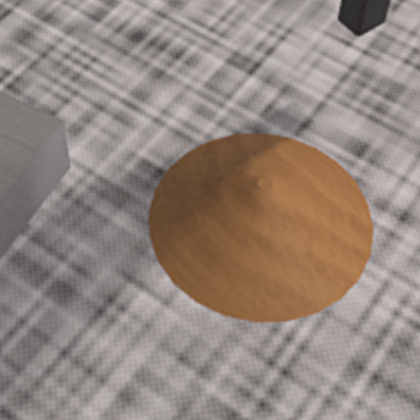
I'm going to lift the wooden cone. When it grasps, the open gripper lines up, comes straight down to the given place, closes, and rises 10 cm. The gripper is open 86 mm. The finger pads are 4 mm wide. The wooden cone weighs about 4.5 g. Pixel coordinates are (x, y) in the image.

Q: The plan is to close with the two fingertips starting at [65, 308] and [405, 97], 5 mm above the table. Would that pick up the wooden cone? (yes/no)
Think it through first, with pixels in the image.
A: Way in: clear.
The fingers overlap it by 8 mm from their tips.
They meet a corner or a slope.
That's too steep for friction to hold.
Answer: no
